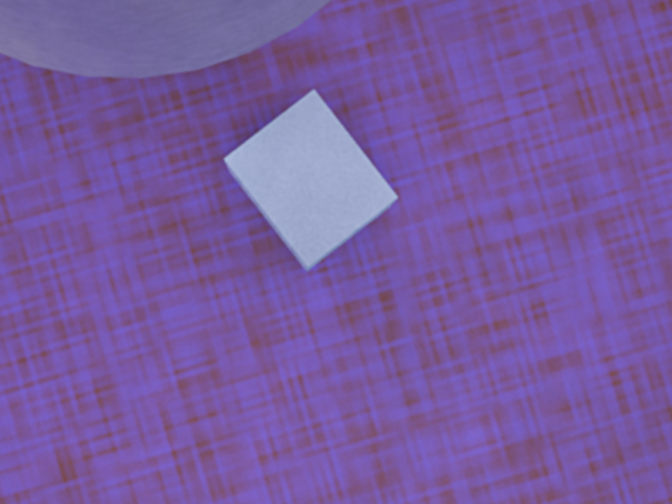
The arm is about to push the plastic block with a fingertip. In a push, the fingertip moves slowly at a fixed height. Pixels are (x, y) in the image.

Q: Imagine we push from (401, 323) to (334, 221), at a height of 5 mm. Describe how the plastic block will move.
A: It slides along with almost no turn.
